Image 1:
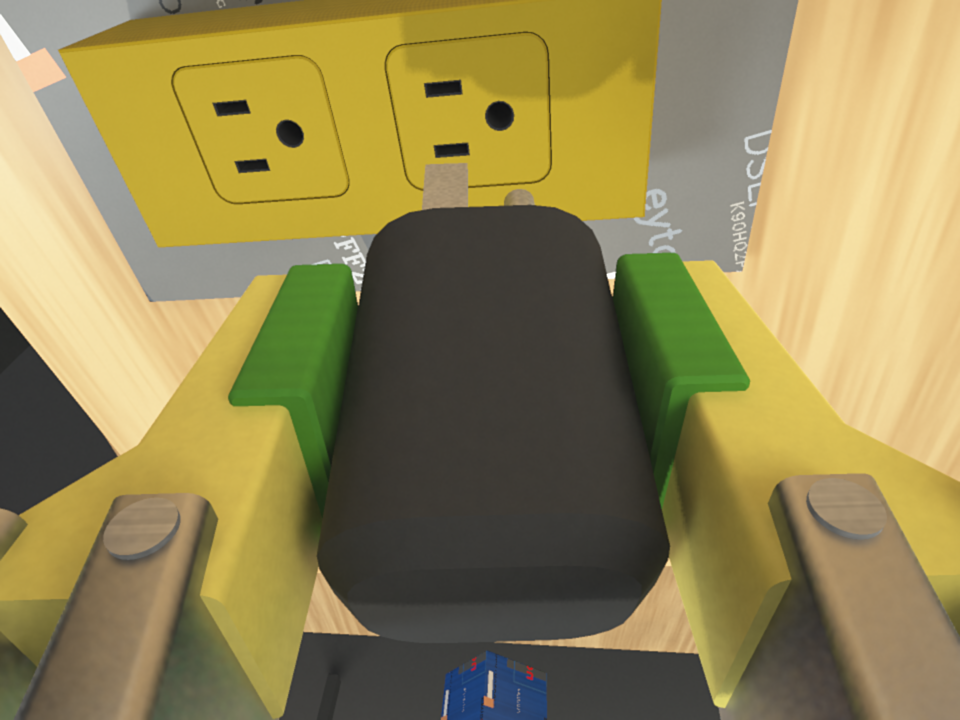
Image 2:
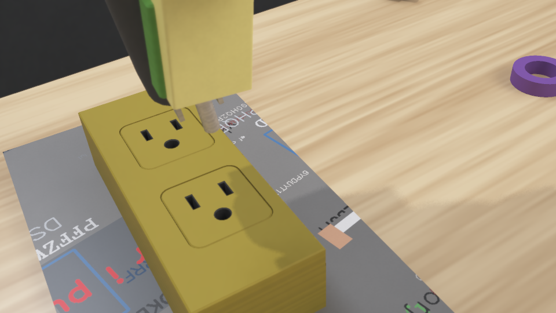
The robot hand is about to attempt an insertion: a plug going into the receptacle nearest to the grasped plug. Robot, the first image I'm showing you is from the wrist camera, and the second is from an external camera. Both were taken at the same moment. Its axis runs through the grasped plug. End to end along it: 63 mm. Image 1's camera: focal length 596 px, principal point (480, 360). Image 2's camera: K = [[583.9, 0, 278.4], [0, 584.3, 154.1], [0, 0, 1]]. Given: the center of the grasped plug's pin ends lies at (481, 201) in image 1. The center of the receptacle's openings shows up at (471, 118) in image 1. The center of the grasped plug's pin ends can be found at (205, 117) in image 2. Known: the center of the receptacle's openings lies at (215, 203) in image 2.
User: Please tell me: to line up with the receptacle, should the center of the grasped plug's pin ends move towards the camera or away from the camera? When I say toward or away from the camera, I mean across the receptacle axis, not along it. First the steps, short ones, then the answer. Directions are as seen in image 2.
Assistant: Image 2: tip at (205, 117), receptacle at (215, 203)
Image 1: tip at (481, 201), receptacle at (471, 118)
Let g be the gap along the axis, d the offset away from image 2's camera, and s the offset to the right in image 2
s ≈ 1.2 mm
In image 2 it looks 25.6 mm out along the axis: 0.73 g + 0.68 d = 25.6
In image 1 it looks 4.5 mm across the axis (right is positive): -1.0 d - 0.01 s = 4.5
Solving: g = 39.3 mm, d = -4.5 mm
=> away
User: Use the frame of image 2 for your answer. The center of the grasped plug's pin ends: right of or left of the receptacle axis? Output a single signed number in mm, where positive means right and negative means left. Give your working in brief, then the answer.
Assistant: Tip at (205, 117), receptacle at (215, 203)
Gap along the axis ≈ 39.2 mm
Pushed straight in, it lands at (220, 212)
Its miss has a component of 3.6 px right
Scale that way ≈ 2.96 px/mm
Offset = 3.6 / 2.96 = 1.2 mm
=> 1.2
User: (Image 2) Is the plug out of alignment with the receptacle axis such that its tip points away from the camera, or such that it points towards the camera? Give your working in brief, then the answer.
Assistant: If it were straight, the plug would be seen about 55° from end-on
It's seen about 49° from end-on
Its tail end leans 55 - 49 = 6° towards the camera, so its tip points away from the camera
=> away
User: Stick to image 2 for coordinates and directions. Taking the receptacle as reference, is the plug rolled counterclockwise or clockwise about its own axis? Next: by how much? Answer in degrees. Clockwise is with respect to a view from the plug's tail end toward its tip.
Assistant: clockwise, 5°
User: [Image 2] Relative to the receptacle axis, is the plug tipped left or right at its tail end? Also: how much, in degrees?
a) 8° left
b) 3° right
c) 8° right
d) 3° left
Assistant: a
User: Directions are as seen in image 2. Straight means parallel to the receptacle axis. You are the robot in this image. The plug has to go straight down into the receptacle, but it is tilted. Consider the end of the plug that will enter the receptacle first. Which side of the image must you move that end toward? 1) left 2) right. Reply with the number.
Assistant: 1
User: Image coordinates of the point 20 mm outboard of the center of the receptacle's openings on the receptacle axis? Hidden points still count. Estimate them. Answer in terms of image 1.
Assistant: (463, 155)
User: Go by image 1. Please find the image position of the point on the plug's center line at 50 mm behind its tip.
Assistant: (490, 481)
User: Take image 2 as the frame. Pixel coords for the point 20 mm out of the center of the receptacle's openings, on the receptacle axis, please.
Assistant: (207, 158)
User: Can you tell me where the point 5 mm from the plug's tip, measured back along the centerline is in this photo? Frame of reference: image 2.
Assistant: (200, 104)
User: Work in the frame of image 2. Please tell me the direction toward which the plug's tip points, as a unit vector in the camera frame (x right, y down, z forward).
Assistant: [0.16, 0.67, 0.72]
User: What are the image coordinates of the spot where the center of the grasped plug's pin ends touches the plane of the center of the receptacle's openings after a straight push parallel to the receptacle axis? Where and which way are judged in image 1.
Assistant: (494, 118)
